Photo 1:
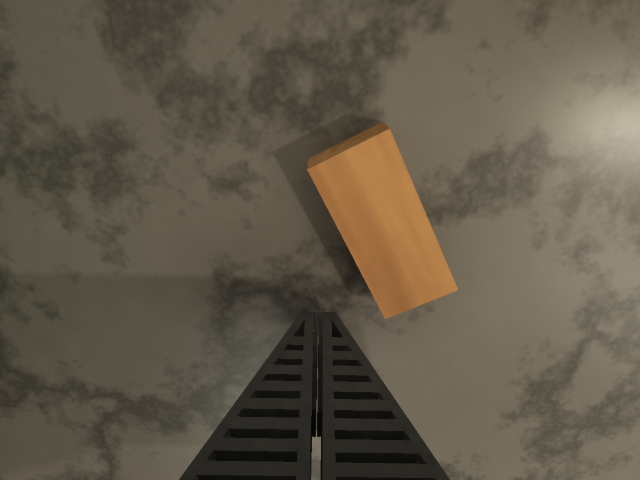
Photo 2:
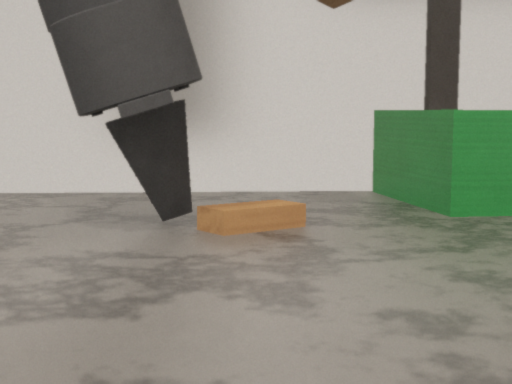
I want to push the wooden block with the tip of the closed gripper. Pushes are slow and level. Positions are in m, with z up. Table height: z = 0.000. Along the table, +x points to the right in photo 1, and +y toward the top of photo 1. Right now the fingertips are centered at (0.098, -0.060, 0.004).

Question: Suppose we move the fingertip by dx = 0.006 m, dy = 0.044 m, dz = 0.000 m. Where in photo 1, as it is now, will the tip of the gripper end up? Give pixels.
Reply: (341, 191)

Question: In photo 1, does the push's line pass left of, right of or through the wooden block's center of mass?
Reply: Left of it

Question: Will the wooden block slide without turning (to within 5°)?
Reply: No
